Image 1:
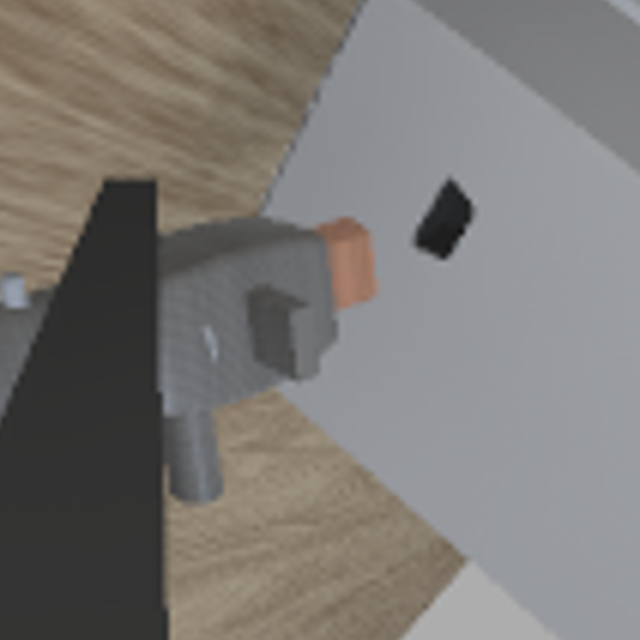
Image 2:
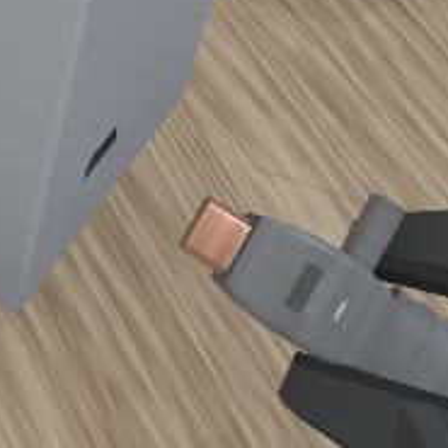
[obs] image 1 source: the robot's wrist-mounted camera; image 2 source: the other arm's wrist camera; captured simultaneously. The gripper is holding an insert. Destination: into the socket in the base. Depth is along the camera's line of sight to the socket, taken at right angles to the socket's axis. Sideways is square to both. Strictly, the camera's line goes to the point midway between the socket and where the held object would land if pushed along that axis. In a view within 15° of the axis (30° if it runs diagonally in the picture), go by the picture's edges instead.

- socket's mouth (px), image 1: [445, 223]
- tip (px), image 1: [364, 260]
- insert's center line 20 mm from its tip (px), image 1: [183, 323]
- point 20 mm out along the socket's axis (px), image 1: [339, 294]
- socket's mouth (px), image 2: [101, 151]
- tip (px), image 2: [194, 221]
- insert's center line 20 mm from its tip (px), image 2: [321, 301]
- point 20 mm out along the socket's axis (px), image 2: [228, 225]
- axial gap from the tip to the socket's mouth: 15.9 mm
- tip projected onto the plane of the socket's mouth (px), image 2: [94, 162]
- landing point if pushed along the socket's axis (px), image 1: [445, 206]

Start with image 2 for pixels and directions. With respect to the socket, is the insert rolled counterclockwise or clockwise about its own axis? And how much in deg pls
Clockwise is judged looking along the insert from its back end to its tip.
counterclockwise, 36°

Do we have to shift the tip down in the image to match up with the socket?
no

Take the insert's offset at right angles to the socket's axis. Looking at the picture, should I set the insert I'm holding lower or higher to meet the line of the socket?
higher

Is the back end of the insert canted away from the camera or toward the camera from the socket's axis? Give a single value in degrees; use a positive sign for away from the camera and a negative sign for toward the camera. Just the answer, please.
21

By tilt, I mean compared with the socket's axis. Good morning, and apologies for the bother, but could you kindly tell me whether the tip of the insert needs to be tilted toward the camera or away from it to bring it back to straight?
Away
